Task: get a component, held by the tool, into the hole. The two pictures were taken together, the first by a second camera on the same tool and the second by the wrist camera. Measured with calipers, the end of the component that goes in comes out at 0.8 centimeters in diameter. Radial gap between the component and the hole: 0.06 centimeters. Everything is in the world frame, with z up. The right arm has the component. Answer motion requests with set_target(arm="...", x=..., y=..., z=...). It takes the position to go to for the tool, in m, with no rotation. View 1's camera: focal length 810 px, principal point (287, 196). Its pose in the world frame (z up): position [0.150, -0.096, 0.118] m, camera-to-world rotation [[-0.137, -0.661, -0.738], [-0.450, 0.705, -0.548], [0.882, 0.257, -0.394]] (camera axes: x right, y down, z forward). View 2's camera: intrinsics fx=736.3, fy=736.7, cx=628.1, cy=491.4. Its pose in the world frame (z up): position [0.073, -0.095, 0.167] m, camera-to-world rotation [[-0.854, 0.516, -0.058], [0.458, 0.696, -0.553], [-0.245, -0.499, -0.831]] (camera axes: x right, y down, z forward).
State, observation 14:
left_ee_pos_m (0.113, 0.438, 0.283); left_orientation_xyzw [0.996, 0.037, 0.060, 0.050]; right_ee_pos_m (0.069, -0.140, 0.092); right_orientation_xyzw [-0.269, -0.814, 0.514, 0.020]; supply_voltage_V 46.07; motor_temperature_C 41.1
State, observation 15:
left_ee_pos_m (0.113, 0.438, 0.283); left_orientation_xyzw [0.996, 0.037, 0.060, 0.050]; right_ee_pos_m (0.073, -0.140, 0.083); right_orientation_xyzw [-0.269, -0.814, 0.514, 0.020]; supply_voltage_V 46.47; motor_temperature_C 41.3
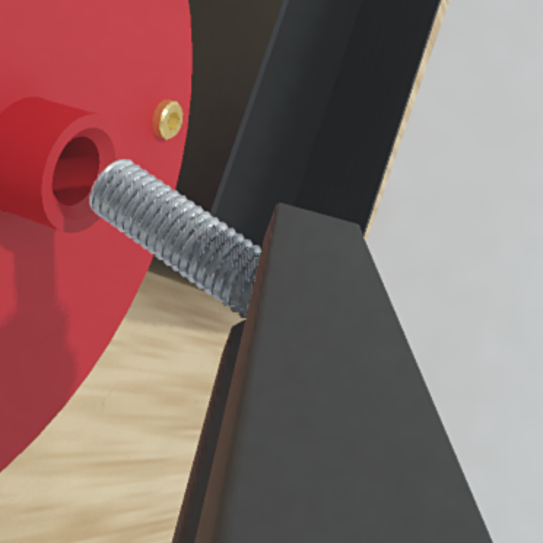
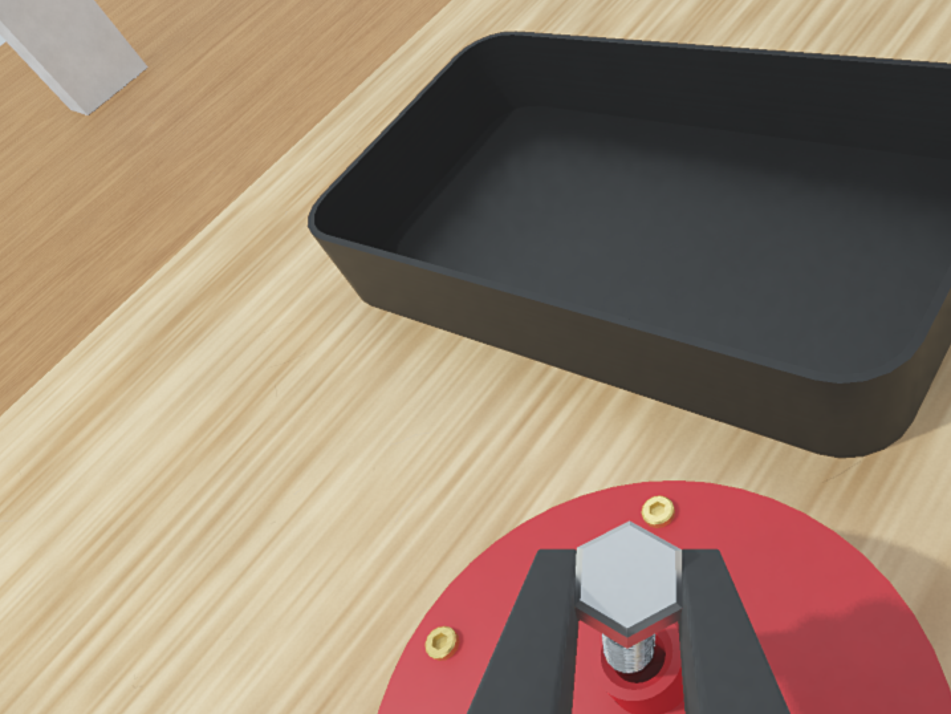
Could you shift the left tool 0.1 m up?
set_target(arm="left", x=0.113, y=0.438, z=0.383)
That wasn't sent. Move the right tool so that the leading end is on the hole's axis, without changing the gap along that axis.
set_target(arm="right", x=0.073, y=-0.141, z=0.083)
